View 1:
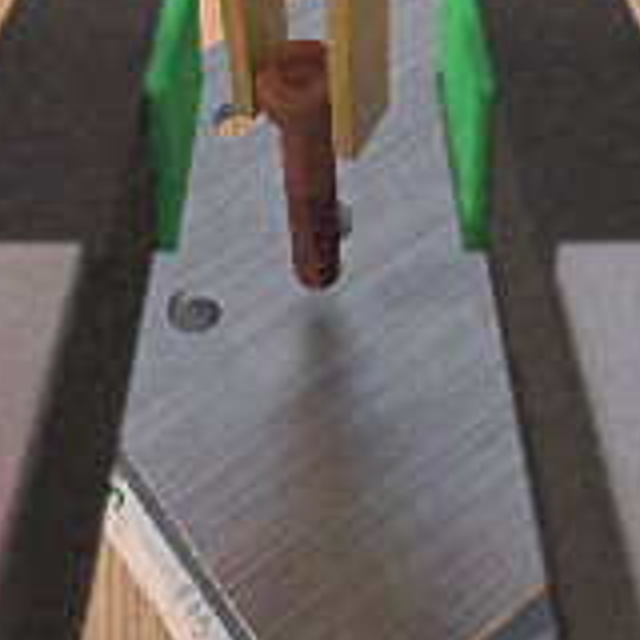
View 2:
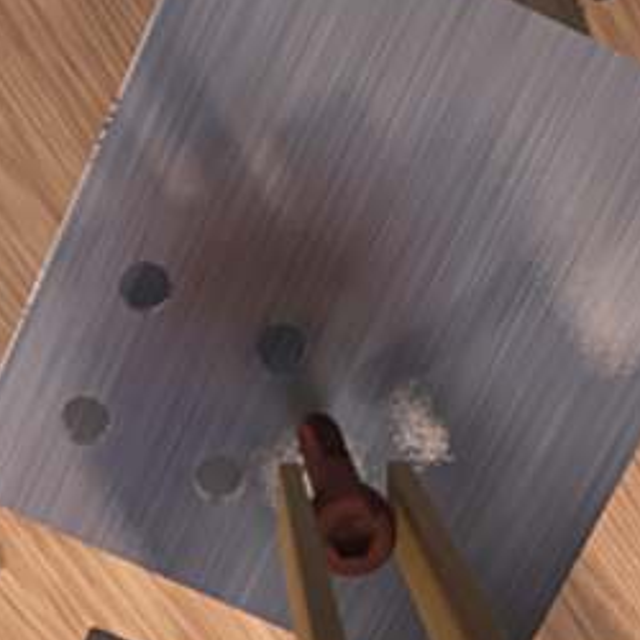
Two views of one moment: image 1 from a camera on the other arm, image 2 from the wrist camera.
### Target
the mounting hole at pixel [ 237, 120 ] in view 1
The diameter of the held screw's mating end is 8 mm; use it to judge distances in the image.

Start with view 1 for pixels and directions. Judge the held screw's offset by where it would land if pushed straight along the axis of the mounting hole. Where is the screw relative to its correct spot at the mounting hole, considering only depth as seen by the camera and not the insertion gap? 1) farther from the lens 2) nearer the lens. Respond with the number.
2
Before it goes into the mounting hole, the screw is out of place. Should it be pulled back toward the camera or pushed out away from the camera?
Pushed out
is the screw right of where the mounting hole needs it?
yes
